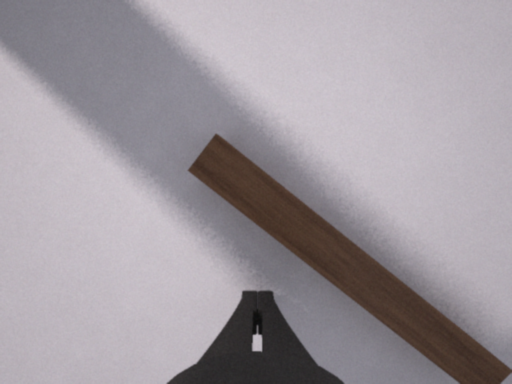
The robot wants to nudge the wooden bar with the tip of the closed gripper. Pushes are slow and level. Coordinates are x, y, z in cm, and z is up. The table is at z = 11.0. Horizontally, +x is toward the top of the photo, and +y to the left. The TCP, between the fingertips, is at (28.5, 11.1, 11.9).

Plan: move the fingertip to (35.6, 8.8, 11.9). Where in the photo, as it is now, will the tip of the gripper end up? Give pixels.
(299, 180)

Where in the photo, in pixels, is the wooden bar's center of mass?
(349, 266)

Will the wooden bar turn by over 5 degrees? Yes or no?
Yes
